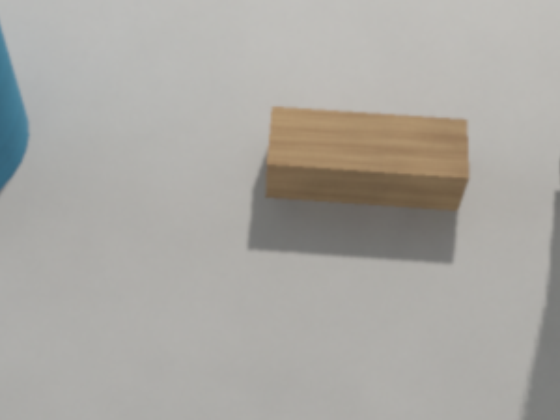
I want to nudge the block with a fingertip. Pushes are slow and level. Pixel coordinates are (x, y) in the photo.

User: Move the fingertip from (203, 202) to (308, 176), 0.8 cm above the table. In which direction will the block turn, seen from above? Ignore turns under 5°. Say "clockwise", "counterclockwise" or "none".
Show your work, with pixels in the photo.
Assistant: In the photo, it goes mostly right.
The center of mass is at (365, 158). Projected to the push's height, it's at (364, 163).
The push's line passes through the center of mass.
Pushing right, through the center of mass, slides it with almost no turn.
Answer: none
